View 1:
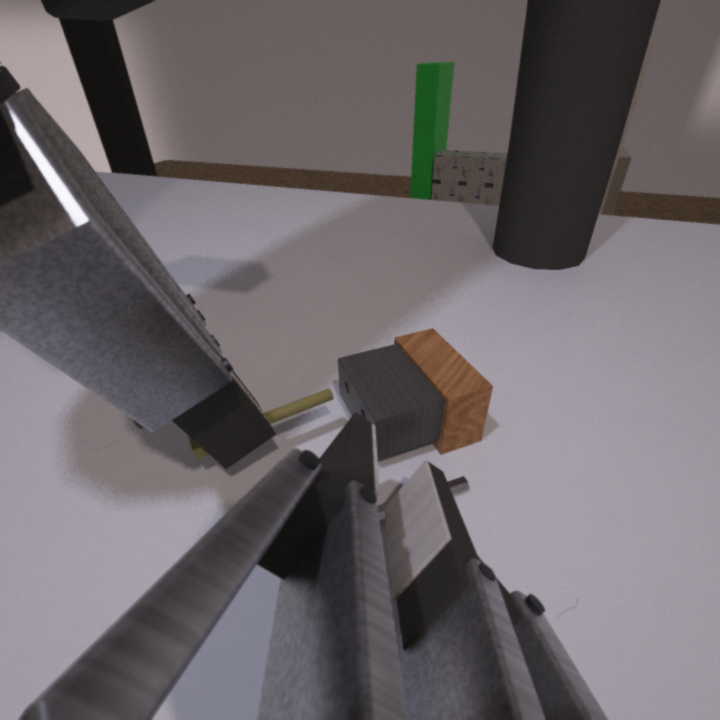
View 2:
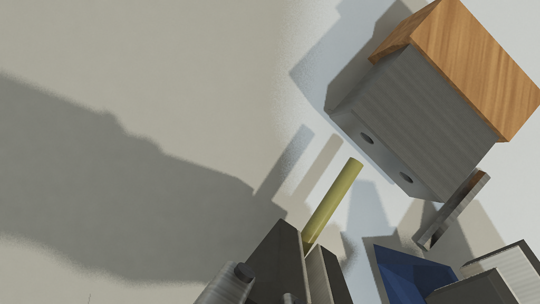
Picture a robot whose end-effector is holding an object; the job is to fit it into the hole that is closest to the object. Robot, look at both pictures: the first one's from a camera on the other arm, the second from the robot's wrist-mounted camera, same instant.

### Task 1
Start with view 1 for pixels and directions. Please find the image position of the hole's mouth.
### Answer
[346, 387]
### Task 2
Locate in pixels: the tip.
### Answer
[330, 394]
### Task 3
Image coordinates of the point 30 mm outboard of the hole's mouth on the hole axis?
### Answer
[284, 404]
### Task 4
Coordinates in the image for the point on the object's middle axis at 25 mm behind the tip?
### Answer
[279, 413]
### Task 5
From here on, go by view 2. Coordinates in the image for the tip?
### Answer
[356, 161]
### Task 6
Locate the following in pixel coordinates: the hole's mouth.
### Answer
[366, 138]
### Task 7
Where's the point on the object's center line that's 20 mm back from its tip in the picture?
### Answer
[325, 210]
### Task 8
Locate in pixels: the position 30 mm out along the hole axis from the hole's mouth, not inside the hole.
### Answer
[310, 202]
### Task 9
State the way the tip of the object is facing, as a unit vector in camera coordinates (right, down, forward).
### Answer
[0.56, -0.82, 0.11]
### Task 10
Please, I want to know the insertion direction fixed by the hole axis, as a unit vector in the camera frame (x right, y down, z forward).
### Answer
[0.67, -0.73, 0.13]
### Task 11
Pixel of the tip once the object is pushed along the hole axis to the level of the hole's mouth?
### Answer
[372, 143]
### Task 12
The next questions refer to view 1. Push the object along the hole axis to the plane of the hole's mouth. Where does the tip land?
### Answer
[348, 389]
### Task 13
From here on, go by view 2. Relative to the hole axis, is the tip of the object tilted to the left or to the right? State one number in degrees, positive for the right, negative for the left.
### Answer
-8
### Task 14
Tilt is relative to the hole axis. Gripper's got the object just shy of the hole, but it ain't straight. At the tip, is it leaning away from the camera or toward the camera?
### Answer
Toward
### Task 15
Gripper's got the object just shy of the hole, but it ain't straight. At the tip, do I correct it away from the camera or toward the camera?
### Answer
Away
